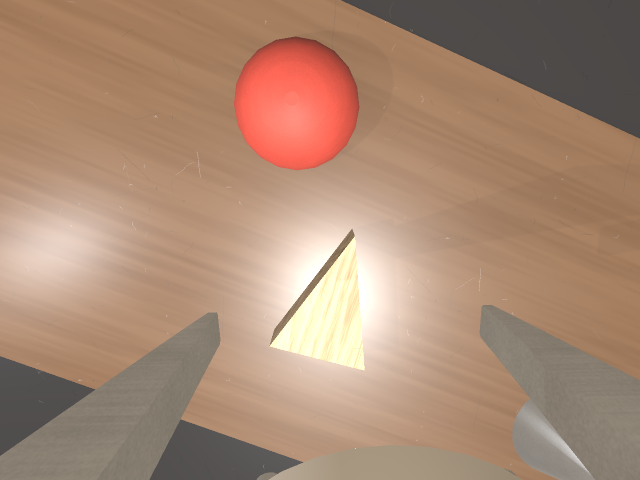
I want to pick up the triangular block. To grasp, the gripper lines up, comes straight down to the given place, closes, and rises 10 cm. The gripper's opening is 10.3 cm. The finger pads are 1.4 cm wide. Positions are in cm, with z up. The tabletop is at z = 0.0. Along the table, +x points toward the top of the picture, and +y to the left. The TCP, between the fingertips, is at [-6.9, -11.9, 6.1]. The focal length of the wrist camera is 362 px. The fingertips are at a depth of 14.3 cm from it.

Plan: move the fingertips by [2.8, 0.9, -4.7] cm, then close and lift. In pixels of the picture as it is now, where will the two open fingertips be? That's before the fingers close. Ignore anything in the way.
[224, 232] and [429, 225]

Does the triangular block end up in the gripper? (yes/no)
yes
